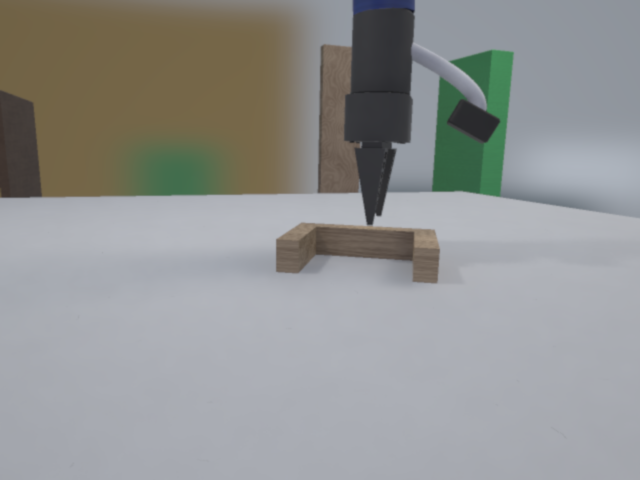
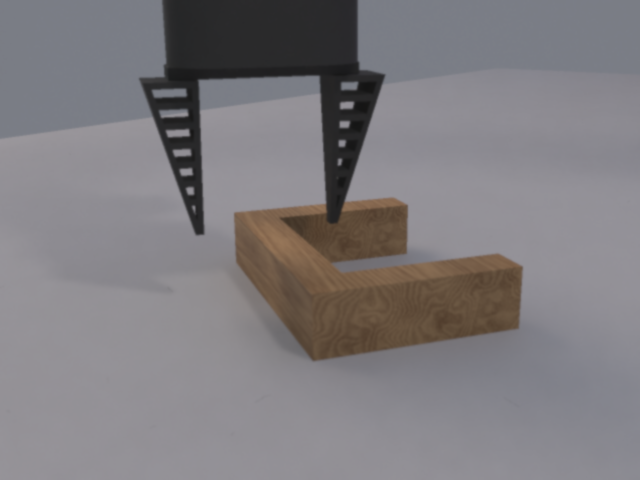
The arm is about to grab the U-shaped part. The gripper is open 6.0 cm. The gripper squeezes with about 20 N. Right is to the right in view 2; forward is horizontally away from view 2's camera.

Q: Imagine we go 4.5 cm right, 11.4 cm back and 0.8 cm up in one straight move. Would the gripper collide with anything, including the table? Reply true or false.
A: false
